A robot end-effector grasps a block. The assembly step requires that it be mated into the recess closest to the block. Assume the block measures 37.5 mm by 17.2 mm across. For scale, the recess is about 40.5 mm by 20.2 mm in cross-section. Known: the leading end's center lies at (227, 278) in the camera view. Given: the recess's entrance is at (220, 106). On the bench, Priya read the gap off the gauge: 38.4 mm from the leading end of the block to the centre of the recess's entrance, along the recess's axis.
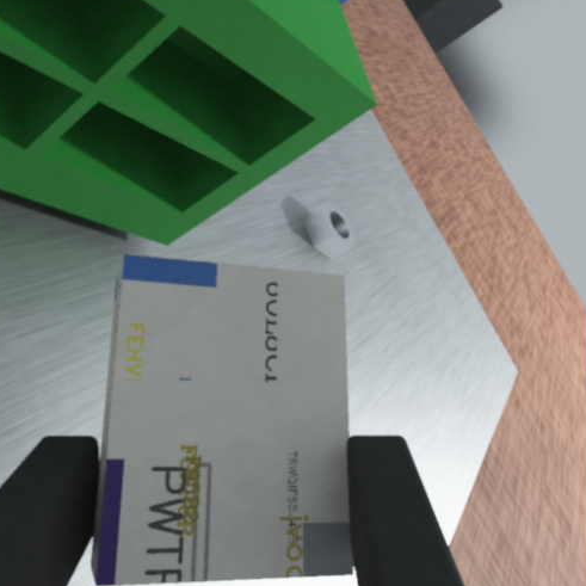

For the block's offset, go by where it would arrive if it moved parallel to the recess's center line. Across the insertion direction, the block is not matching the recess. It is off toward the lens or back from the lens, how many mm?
Back from the lens, 1.2 mm.
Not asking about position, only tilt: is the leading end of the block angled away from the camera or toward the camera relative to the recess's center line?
Toward
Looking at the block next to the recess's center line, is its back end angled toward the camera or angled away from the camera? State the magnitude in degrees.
Away, 10 degrees
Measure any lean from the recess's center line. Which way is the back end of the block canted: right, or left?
It's canted left.
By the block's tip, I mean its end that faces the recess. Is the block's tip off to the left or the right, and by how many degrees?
The right, 12°
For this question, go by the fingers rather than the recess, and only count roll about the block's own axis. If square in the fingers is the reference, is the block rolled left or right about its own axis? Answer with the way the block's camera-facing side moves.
Right
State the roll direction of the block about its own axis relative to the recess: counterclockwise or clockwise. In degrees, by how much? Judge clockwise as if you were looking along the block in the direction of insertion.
Counterclockwise, 33 degrees
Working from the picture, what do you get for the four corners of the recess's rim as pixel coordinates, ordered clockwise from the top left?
(108, 91), (180, 25), (315, 119), (249, 165)
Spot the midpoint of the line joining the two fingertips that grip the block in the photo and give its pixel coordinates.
(222, 478)
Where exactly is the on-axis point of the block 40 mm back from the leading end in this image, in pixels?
(219, 523)
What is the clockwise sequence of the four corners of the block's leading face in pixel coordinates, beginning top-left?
(124, 253), (344, 275), (309, 298), (116, 281)
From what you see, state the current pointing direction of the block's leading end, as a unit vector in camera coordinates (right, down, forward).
[0.01, -0.95, 0.32]
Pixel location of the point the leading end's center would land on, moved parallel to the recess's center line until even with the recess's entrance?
(196, 114)
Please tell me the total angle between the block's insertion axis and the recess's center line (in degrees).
15 degrees
